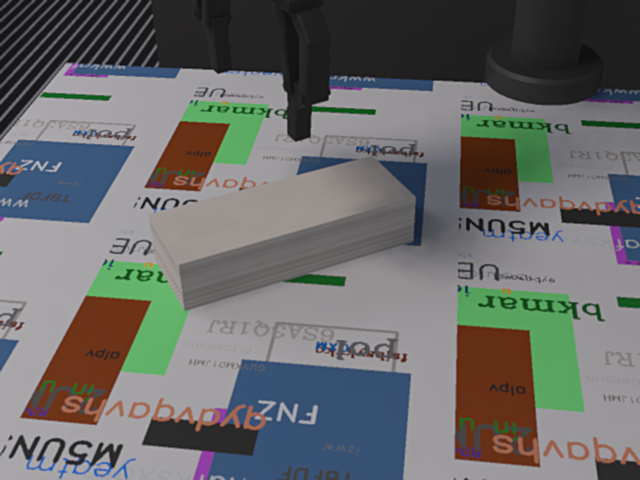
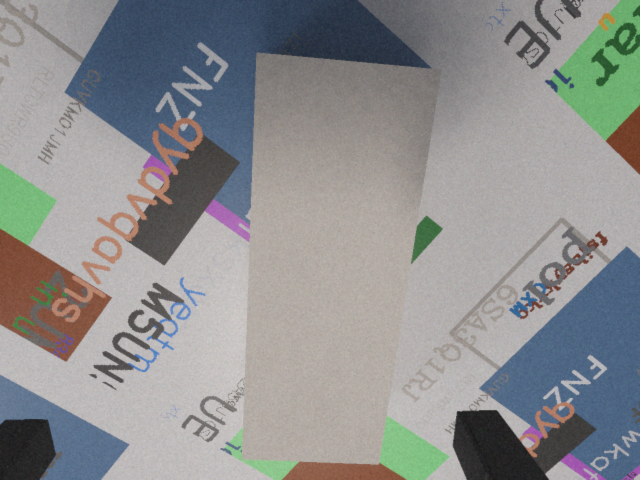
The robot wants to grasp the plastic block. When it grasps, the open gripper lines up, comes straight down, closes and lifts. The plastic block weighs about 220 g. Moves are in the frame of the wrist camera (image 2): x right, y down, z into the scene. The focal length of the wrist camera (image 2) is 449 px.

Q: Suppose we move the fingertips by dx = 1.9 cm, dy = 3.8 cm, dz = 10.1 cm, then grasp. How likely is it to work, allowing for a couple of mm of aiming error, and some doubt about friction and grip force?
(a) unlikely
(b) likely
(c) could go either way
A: b
